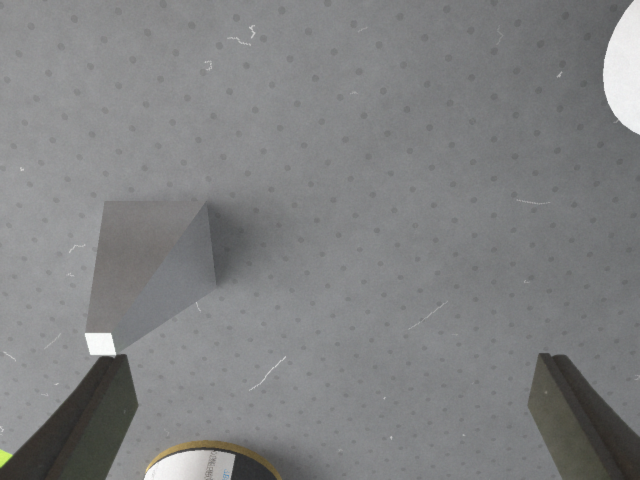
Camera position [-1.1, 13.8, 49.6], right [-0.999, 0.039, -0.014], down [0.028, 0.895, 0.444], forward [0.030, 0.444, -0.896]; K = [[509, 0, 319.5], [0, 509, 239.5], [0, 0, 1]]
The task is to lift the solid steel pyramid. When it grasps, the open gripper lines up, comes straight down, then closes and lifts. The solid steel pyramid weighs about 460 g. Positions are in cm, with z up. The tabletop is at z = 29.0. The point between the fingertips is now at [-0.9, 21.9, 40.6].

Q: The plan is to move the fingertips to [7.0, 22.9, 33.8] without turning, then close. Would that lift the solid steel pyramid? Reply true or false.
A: true

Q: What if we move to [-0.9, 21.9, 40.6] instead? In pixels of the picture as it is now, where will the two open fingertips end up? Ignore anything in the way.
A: [133, 380] and [531, 380]

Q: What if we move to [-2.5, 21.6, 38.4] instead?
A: [219, 312] and [564, 310]
